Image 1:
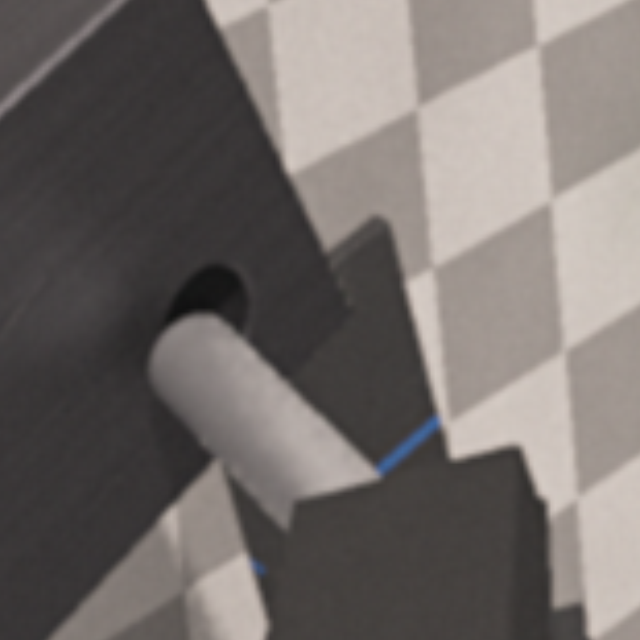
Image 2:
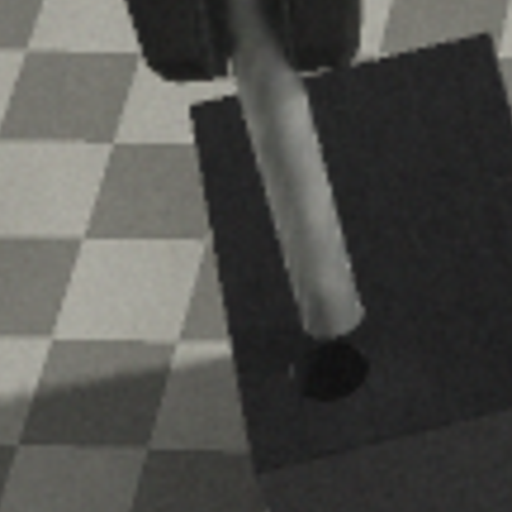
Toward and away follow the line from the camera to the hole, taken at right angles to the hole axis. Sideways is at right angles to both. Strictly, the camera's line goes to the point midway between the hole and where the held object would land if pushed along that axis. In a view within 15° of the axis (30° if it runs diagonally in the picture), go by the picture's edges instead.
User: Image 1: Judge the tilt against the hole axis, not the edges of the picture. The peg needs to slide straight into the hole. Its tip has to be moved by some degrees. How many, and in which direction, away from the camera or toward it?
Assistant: 8 degrees, toward the camera.

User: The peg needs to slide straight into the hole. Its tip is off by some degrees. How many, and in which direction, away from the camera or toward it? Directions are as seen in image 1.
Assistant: 8 degrees, away from the camera.

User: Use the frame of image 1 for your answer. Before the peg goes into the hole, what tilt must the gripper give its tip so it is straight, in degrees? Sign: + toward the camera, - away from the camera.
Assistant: +8°

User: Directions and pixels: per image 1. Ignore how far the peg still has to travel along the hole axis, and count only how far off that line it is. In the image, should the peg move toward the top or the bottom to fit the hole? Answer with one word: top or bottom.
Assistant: top

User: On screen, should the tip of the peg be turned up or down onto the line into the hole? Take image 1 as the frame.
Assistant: down

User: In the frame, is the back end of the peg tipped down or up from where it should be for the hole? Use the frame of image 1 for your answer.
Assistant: down

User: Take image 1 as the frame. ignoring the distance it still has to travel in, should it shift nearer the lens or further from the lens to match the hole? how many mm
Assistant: further from the lens, 3 mm

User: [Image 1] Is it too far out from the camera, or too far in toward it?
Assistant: Too far in toward the camera, 3 mm.
